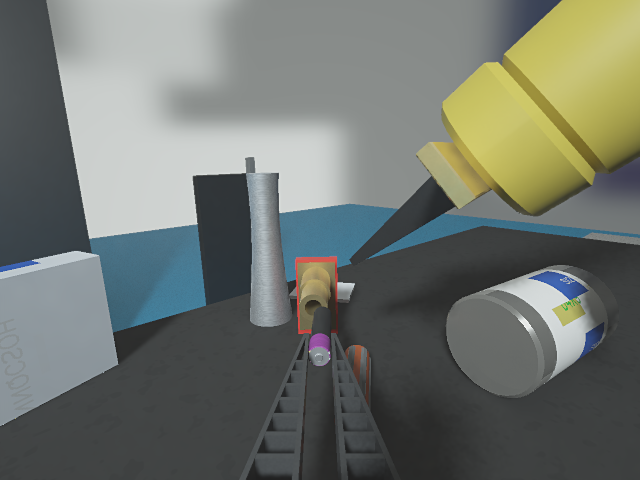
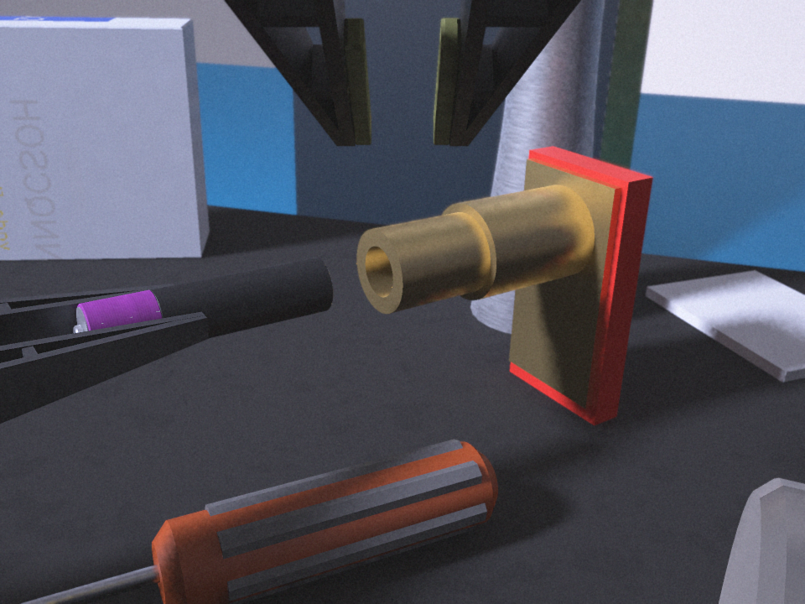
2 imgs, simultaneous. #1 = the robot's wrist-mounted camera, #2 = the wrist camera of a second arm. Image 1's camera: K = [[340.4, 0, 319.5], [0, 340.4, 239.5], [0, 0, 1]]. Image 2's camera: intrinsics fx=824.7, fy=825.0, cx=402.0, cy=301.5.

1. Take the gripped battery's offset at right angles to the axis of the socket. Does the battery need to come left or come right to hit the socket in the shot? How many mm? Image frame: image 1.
Left, 6.0 mm
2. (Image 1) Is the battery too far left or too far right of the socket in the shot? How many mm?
Right, 6.0 mm
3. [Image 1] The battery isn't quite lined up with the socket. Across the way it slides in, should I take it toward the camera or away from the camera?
away
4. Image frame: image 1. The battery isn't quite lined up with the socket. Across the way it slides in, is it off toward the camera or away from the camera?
toward
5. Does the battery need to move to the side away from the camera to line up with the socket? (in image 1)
Yes
